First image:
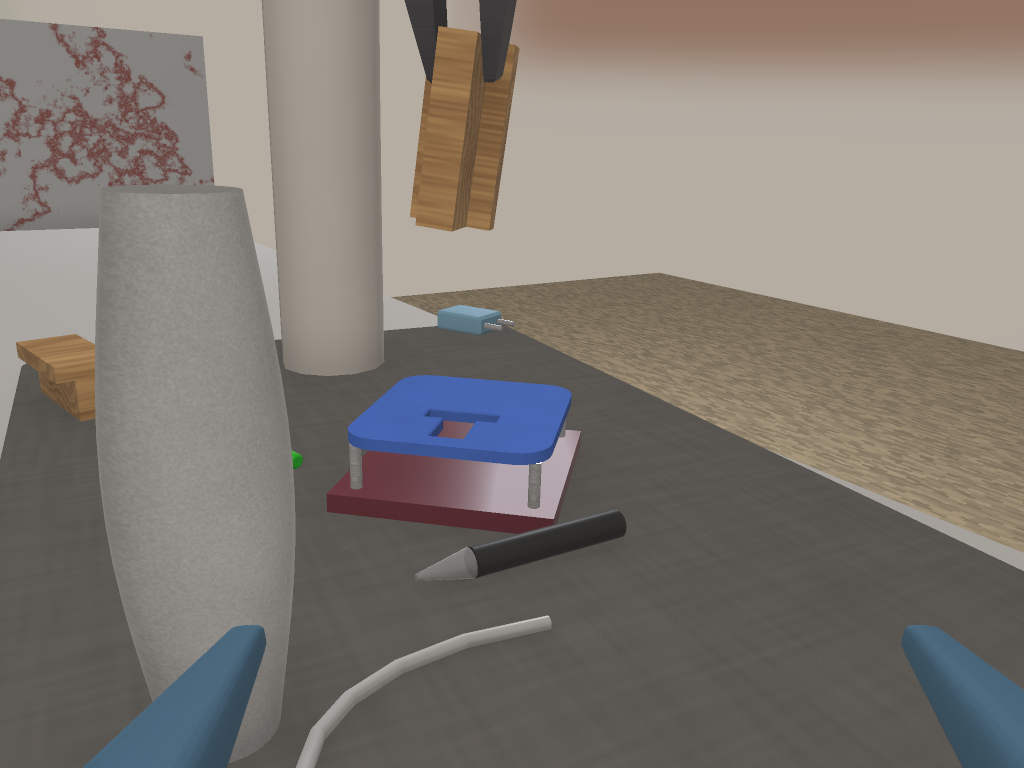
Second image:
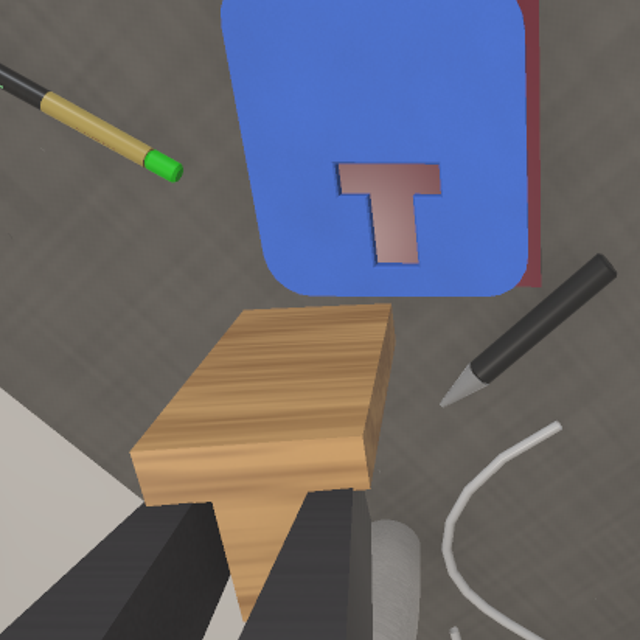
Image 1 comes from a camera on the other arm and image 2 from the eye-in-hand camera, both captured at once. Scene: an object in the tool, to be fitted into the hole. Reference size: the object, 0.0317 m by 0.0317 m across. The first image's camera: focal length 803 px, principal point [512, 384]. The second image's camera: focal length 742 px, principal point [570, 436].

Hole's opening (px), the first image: [455, 423]
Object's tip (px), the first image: [444, 225]
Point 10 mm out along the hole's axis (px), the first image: [456, 401]
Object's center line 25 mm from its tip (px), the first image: [453, 157]
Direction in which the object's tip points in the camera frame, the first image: [-0.15, 0.95, 0.29]
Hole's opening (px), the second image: [391, 217]
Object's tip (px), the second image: [329, 373]
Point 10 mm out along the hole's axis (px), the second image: [385, 224]
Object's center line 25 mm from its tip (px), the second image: [312, 419]
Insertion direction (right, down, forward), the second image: [-0.03, -0.47, 0.88]
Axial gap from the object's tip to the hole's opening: 86.1 mm
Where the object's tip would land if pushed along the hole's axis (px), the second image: [395, 270]
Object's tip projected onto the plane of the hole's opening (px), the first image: [444, 437]
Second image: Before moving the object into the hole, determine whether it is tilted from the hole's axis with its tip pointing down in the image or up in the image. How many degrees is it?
1.4° down
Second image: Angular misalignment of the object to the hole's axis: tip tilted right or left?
Left
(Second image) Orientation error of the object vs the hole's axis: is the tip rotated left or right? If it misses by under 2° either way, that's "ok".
Left
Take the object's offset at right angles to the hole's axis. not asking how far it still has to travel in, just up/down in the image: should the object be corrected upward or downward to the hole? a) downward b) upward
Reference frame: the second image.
b
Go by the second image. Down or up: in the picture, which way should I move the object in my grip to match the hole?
up
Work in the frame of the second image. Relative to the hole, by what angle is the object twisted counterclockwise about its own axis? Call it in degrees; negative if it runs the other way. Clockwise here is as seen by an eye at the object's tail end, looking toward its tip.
+0.7
